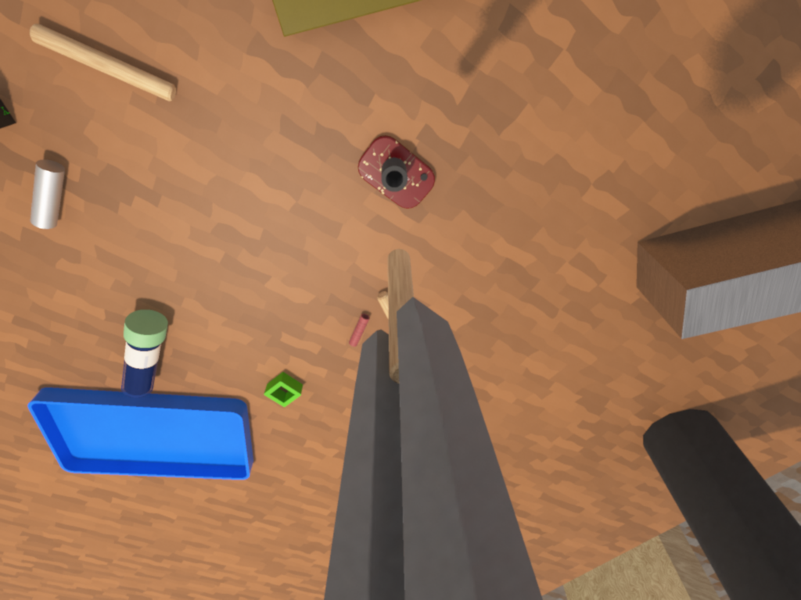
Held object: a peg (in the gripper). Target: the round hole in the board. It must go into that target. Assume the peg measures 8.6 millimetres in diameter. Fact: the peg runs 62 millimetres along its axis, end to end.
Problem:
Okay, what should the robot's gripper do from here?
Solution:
It's lined up and straight, so guide it straight in.

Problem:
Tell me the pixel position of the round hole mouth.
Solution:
(394,179)

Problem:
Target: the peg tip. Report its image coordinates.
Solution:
(398,257)

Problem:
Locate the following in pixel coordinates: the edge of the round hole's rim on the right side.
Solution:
(403,178)

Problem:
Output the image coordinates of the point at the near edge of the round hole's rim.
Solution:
(394,170)

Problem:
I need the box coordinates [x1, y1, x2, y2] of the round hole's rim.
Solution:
[385, 170, 403, 187]

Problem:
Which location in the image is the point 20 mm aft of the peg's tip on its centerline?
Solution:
(400,286)

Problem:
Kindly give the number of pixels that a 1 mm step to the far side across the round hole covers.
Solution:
1.8

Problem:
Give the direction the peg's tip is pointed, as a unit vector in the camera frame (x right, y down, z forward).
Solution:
[-0.03, -0.58, 0.82]

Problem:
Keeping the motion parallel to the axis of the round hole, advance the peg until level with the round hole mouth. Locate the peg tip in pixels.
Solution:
(394,179)
